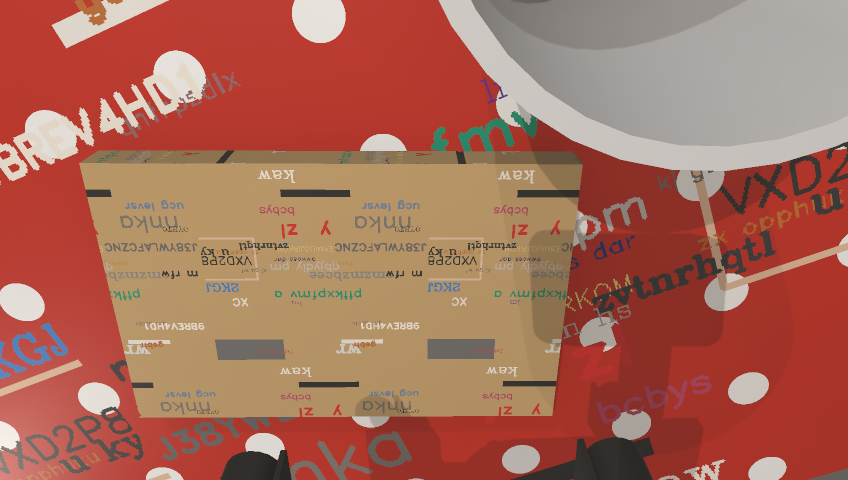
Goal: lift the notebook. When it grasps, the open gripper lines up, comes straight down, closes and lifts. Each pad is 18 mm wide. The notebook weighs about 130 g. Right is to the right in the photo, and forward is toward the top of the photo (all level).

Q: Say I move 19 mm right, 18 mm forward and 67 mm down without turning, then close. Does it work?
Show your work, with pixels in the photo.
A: Open fingertips: (387, 265) and (591, 257)
Their height above the table: 16 mm
Way in: clear.
Between the pads: nothing. They close 4 mm short of it.
Answer: No
